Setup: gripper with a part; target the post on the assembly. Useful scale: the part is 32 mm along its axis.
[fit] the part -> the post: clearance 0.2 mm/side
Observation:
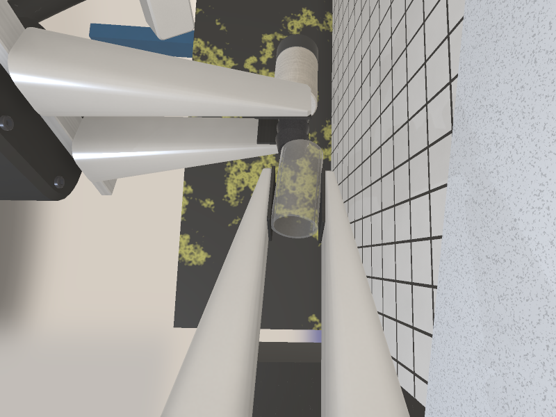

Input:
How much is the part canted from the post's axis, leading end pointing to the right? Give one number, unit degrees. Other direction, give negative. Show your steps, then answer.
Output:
Leading end at (302, 153)
30 mm back along its center line: (294, 222)
If it were straight, that would be at (299, 222)
The difference has a component of 4.8 px to the left
At about 3.01 px/mm, that's 4.8 / 3.01 = 1.6 mm
Its back end leans asin(1.6 / 30) = 3° that way, so its leading end points to the right
So: 3
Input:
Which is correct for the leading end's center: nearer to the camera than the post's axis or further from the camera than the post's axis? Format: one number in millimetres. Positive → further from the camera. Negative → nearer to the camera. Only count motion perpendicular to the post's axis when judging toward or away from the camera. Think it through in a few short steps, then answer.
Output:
Leading end at (302, 153), post at (291, 151)
Gap along the axis ≈ 1.7 mm
Pushed straight on, it lands at (302, 150)
Its miss has a component of 2.0 px nearer to the camera
Scale that way ≈ 1.75 px/mm
Offset = 2.0 / 1.75 = 1.1 mm
So: -1.1
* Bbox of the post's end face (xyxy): [278, 142, 304, 160]
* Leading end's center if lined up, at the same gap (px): (291, 155)
